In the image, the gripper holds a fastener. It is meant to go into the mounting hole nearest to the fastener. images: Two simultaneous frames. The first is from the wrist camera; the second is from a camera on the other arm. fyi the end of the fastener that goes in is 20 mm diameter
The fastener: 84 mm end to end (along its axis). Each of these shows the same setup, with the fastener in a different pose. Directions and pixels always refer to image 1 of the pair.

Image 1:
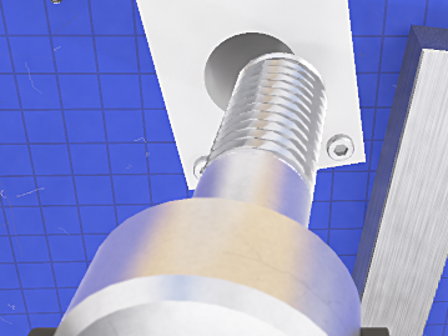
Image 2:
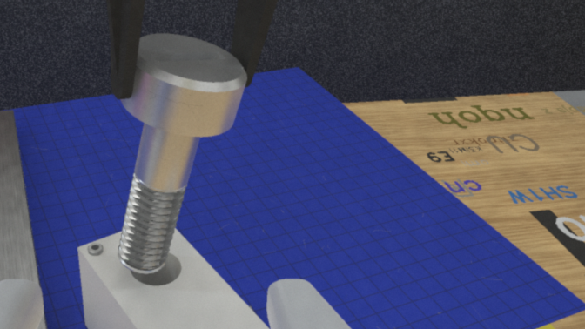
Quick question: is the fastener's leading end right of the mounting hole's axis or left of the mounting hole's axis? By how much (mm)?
right, 6.0 mm
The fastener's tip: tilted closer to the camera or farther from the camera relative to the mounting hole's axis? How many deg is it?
farther, 2°
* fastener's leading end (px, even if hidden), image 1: [282, 94]
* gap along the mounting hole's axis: 7.0 mm

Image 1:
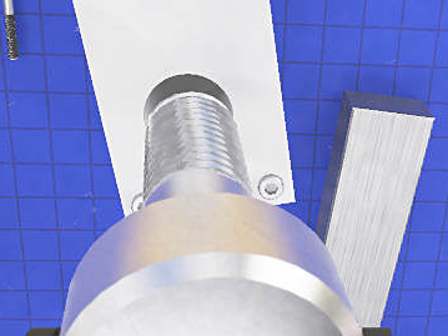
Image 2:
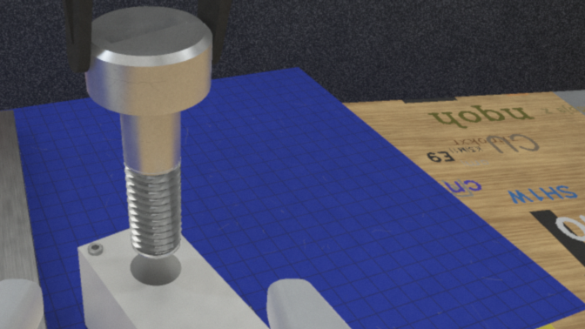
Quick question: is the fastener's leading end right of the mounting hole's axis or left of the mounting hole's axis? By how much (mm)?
right, 0.9 mm
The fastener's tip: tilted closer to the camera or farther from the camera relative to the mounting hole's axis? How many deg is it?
0°
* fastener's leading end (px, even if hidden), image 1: [191, 133]
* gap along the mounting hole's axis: 16.1 mm
